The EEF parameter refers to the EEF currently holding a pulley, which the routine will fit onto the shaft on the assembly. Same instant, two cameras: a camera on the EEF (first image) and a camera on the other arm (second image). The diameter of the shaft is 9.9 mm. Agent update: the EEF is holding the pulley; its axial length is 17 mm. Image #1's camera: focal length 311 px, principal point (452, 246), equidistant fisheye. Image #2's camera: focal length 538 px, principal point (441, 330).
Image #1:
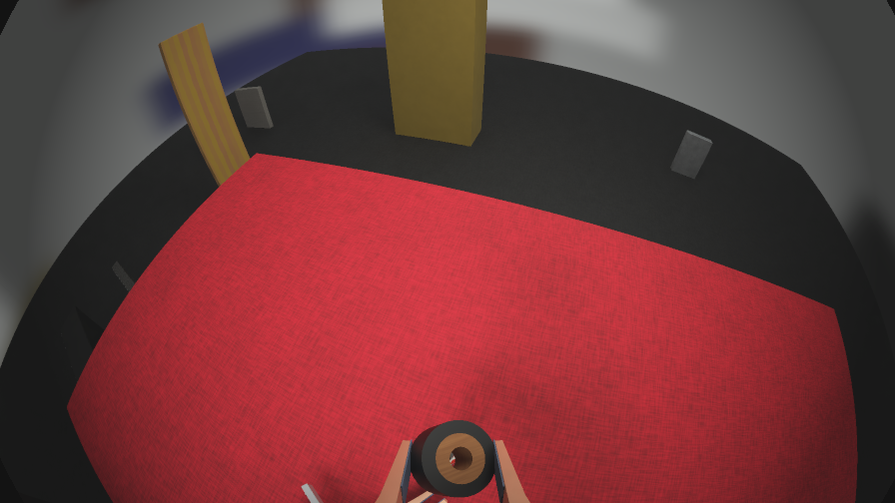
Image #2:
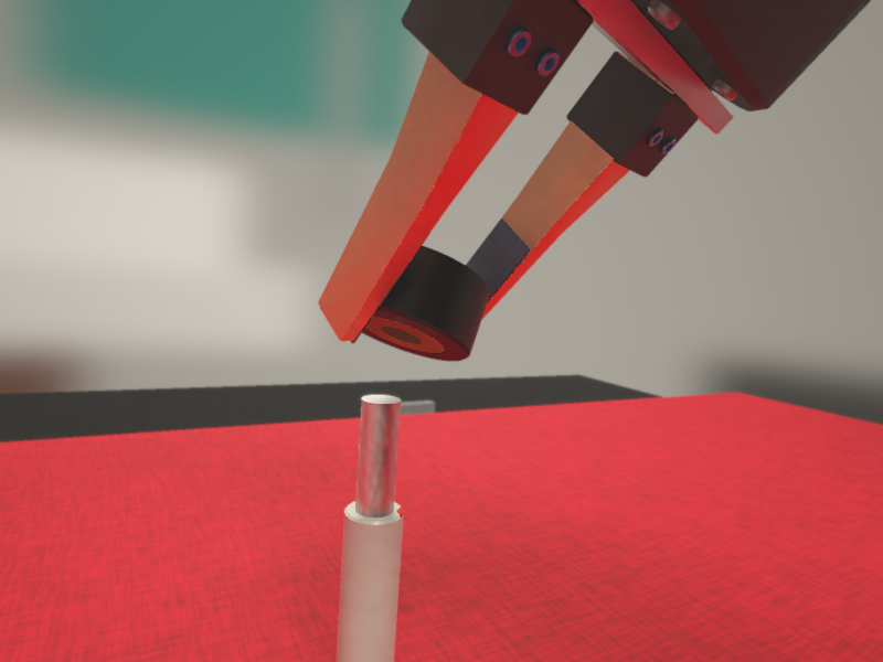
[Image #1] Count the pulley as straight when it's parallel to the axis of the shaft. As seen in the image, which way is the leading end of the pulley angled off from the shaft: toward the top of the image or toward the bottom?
bottom
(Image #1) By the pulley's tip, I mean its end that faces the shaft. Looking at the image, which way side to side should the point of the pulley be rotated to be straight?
Right
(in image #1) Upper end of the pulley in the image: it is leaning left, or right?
right
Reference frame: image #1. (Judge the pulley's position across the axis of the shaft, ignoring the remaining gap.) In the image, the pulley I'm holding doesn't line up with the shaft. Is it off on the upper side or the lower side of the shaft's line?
lower
